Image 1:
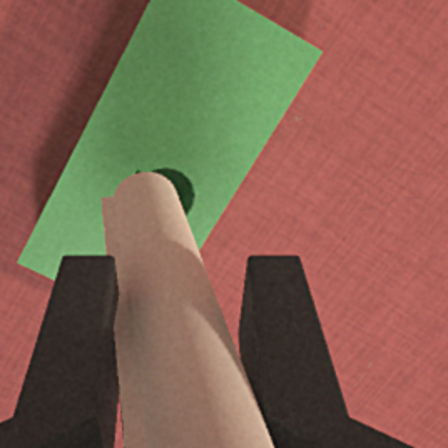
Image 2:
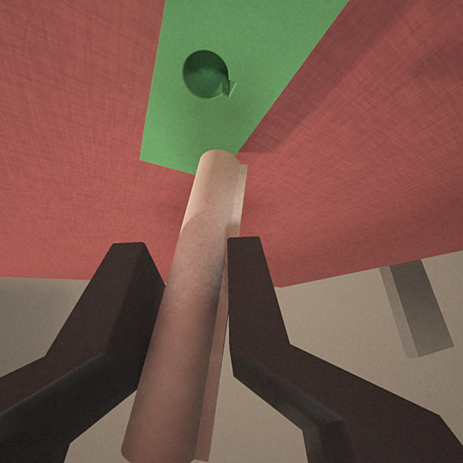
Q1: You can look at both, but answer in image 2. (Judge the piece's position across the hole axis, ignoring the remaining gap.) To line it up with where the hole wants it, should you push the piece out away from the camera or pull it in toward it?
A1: Pull in
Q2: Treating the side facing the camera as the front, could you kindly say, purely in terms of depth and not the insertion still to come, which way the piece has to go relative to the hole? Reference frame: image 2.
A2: Toward the front
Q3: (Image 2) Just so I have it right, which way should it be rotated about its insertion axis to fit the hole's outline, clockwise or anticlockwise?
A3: Clockwise
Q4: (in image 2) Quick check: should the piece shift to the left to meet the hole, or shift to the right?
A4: It should shift to the left.
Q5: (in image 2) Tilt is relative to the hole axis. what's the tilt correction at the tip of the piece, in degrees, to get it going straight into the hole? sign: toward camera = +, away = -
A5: +4°
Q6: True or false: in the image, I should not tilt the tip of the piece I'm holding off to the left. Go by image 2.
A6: False
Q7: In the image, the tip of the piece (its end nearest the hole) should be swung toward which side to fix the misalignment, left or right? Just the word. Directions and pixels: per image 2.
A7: left
